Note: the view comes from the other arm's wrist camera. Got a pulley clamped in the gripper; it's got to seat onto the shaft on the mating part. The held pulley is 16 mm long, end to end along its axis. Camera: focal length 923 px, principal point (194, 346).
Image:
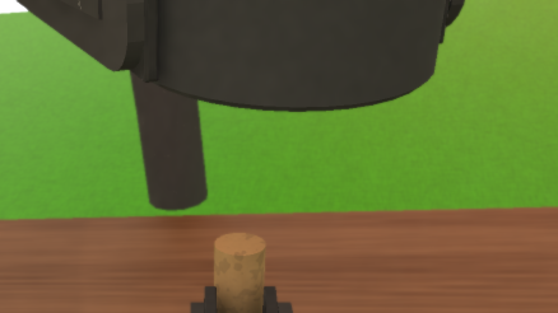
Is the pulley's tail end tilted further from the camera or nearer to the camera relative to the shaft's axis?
nearer

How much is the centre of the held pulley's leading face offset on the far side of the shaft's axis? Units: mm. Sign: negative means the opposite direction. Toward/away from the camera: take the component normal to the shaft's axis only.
-5.6

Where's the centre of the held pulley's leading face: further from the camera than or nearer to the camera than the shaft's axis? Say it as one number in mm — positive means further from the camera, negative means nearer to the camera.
-5.6

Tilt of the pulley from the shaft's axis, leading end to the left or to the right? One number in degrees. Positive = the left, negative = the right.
0.9
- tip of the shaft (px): (240, 243)
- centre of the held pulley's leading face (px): (280, 61)
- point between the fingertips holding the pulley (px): (309, 4)
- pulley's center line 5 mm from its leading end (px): (283, 21)
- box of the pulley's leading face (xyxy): [130, 20, 433, 114]
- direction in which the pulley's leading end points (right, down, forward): [-0.01, 0.83, 0.56]
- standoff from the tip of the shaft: 28.8 mm
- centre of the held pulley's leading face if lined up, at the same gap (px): (245, 48)
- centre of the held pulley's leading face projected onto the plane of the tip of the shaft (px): (270, 262)
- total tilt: 1.8°
